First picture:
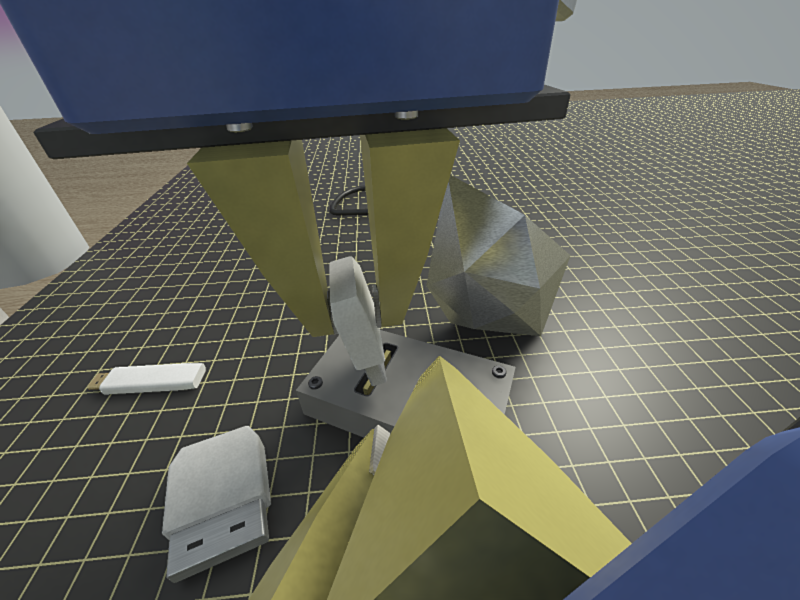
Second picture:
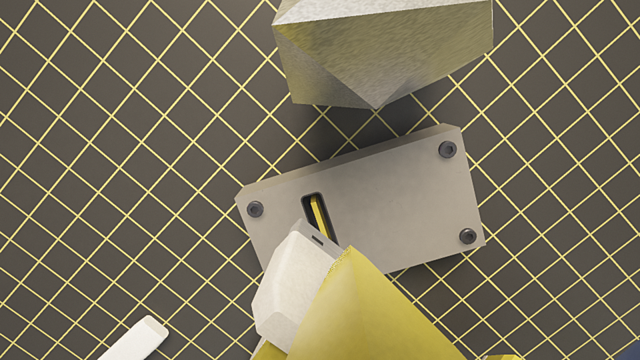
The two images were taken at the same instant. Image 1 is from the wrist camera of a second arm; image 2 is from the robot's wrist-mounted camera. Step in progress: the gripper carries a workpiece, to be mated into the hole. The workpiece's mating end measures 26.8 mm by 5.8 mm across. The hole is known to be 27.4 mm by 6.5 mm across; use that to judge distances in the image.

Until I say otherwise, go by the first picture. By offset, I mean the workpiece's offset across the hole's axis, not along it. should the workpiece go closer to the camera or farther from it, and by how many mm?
farther from the camera, 2.5 mm

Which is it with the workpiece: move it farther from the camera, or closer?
Move it farther from the camera, 2.5 mm.

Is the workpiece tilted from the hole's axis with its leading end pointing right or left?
right

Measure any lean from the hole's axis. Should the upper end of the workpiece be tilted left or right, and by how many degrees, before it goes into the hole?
Right, 11 degrees

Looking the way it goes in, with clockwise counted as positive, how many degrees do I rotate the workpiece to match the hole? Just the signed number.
+33

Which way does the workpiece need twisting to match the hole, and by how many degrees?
Clockwise, 33°
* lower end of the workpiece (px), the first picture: [375, 357]
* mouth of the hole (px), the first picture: [377, 367]
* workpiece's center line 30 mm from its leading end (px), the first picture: [351, 299]
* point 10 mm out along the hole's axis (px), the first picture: [375, 350]
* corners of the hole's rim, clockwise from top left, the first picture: [384, 342], [398, 346], [368, 396], [353, 390]
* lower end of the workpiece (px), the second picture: [328, 248]
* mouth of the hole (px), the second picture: [323, 231]
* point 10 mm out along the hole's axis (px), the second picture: [323, 244]
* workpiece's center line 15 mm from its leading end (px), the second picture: [322, 278]
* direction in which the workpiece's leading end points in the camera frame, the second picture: [0.13, -0.38, 0.92]
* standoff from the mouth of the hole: 8.6 mm
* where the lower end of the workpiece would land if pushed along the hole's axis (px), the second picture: [327, 237]
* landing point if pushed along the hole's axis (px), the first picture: [377, 372]

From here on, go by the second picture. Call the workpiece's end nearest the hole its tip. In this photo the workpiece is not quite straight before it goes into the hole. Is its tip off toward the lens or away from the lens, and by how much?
Toward the lens, 8°

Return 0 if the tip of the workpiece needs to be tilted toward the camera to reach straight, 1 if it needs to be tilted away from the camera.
1
